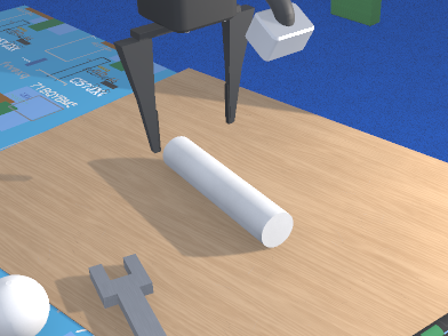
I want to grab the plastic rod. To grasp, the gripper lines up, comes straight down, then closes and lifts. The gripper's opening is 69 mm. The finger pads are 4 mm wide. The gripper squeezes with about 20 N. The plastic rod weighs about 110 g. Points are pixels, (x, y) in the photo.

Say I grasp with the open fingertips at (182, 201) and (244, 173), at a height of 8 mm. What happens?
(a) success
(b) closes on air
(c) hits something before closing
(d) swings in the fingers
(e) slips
a
